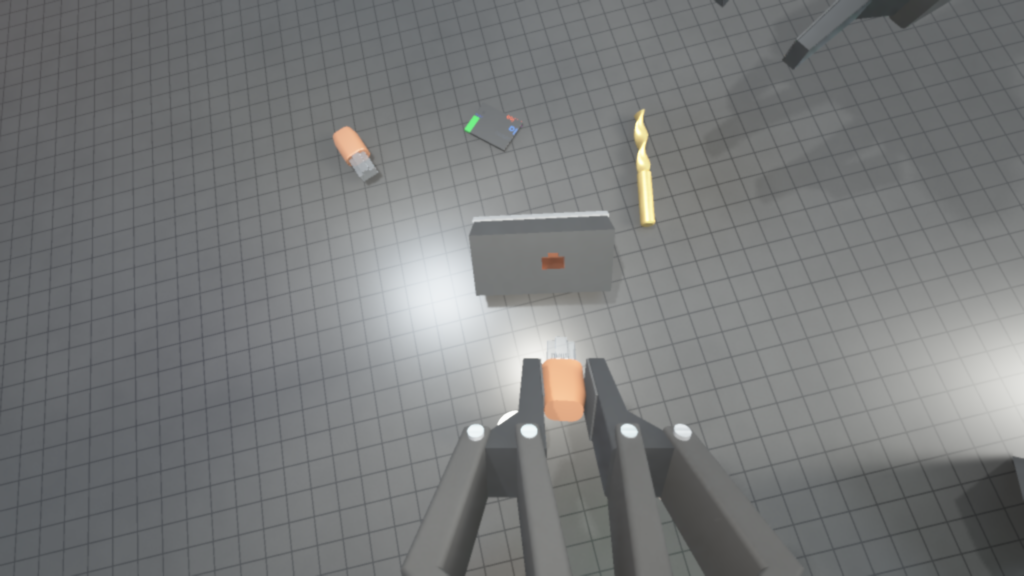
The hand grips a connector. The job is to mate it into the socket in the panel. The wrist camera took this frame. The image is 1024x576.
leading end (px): (560, 346)
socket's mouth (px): (553, 262)
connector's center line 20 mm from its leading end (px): (562, 378)
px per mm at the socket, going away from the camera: 1.7
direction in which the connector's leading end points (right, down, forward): [0.07, -0.48, 0.87]
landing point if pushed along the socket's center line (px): (553, 286)

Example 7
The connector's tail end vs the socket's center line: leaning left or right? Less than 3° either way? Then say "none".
none

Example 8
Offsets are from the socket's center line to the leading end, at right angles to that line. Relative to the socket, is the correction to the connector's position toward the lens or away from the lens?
Toward the lens

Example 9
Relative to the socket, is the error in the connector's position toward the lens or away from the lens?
Away from the lens
